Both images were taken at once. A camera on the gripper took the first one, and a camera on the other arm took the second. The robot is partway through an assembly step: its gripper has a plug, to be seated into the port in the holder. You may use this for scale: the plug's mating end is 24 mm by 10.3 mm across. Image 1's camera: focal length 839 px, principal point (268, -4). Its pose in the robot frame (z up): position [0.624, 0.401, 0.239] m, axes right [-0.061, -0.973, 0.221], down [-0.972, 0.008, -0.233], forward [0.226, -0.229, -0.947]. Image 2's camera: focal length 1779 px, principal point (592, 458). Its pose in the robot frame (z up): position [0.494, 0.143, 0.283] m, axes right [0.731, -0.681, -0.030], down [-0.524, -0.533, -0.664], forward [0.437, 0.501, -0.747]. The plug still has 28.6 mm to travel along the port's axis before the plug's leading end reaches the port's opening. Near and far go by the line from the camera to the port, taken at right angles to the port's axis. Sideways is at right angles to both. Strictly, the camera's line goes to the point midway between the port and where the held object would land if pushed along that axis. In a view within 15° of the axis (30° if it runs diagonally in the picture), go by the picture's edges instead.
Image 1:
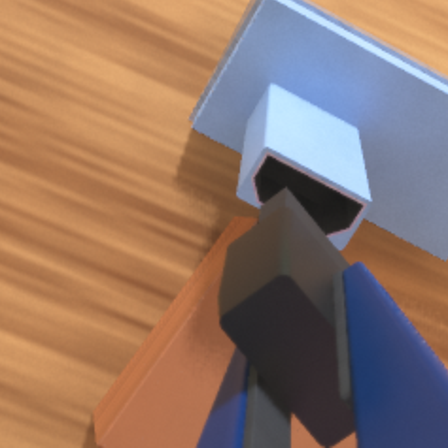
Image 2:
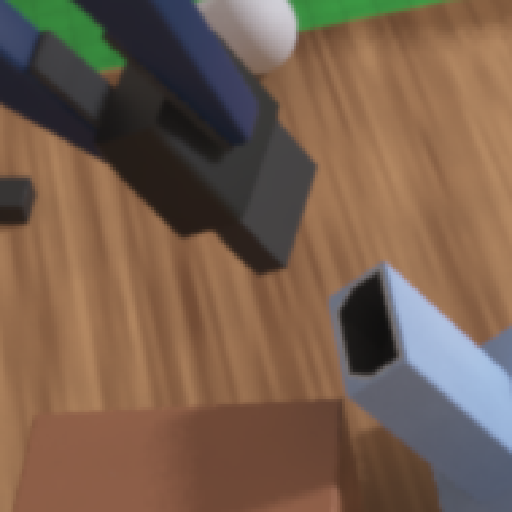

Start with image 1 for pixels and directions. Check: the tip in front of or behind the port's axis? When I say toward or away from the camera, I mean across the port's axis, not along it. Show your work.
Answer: Image 1: tip at (304, 250), port at (304, 199)
Image 2: tip at (280, 223), port at (366, 327)
Let g be the gap along the axis, d the offset away from image 1's camera, and s the offset to the right in image 1
s ≈ -0.2 mm
In image 1 it looks 9.4 mm out along the axis: 0.45 g + 0.89 d = 9.4
In image 2 it looks 23.2 mm out along the axis: 0.8 g - 0.06 d - 0.6 s = 23.2
Solving: g = 28.6 mm, d = -3.9 mm
So: In front
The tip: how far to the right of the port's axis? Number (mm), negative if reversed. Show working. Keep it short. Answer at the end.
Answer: Tip at (304, 250), port at (304, 199)
Gap along the axis ≈ 28.6 mm
Pushed straight in, it lands at (302, 182)
Its miss has a component of 1.1 px to the left
Scale that way ≈ 4.49 px/mm
Offset = 1.1 / 4.49 = 0.2 mm
So: -0.2
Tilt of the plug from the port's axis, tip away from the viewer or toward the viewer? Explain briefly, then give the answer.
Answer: If it were straight, the plug would be seen about 30° from end-on
It's seen about 25° from end-on
Its back end leans 30 - 25 = 5° toward the viewer, so its tip points away from the viewer
So: Away
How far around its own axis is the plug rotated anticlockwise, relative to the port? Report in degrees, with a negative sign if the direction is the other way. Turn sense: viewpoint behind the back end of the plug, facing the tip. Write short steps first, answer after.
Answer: Across its tip, its midline runs from (282, 265) to (325, 234)
Matched to the port, that would run from (290, 272) to (317, 227)
So it's rolled about 22° clockwise
So: -22
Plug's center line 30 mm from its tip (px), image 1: (305, 336)
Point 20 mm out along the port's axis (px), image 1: (305, 245)
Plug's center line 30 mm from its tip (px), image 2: (171, 107)
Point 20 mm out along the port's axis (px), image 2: (298, 268)
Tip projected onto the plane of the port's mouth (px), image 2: (378, 310)
